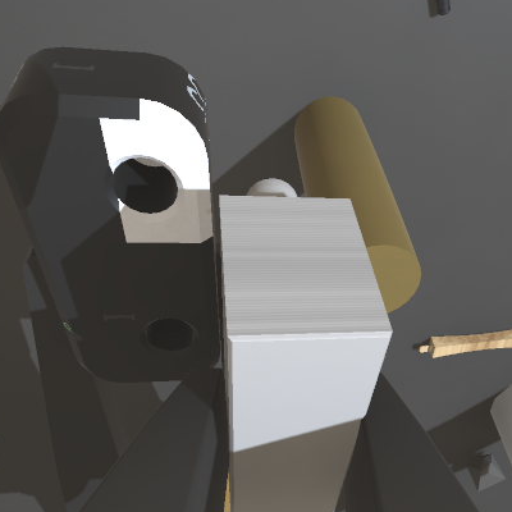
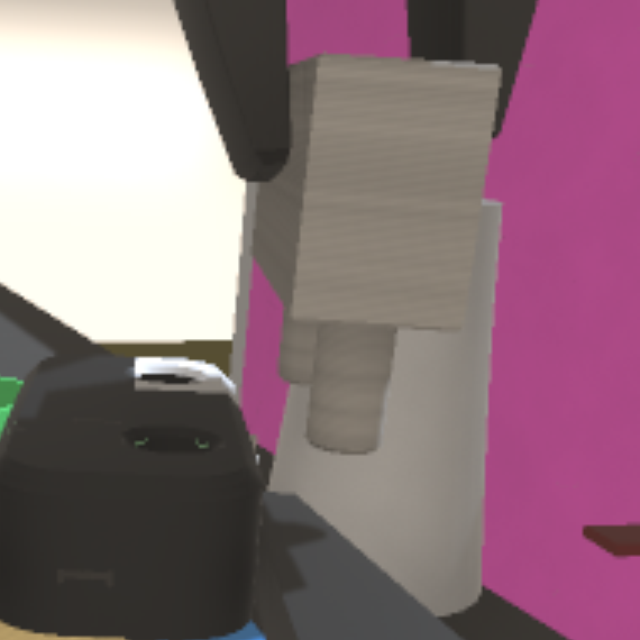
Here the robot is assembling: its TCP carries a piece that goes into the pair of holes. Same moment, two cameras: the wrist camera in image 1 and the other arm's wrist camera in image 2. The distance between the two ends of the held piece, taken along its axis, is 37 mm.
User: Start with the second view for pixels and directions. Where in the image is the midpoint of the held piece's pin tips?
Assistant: (322, 409)
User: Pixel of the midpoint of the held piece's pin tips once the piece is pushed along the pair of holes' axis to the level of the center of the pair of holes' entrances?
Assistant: (322, 412)
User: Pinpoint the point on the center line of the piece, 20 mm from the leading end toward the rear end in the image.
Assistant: (343, 233)
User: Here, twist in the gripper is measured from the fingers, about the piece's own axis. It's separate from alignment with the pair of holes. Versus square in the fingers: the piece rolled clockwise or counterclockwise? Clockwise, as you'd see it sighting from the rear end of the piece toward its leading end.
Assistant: Clockwise
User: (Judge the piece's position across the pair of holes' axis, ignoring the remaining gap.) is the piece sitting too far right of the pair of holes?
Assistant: yes
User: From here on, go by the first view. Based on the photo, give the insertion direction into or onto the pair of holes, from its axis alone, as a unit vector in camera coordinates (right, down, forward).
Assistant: [-0.15, -0.78, 0.61]
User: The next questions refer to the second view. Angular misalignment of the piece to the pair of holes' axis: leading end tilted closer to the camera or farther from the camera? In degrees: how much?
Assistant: 0°
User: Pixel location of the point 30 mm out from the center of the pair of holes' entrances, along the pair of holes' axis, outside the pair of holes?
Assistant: (184, 133)
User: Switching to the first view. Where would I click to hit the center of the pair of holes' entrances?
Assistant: (159, 274)
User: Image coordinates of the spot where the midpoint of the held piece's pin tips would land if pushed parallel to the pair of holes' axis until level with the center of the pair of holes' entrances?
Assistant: (266, 278)
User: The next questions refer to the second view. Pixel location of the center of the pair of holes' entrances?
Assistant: (169, 403)
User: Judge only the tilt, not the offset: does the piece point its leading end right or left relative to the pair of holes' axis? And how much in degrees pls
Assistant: 1° left
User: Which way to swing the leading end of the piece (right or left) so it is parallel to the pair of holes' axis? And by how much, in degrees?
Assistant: 1° right
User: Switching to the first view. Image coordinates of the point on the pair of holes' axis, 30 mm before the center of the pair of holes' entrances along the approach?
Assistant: (146, 426)
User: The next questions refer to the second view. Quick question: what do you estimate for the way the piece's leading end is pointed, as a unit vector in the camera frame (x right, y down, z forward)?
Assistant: [-0.06, 0.95, 0.31]
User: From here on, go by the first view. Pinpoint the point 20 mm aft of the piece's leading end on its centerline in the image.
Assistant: (278, 368)
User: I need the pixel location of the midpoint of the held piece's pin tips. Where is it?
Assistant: (266, 279)
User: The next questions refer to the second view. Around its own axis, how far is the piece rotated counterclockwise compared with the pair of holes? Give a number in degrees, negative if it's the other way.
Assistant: -1
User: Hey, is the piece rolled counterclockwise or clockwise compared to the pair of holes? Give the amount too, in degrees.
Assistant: 1° clockwise
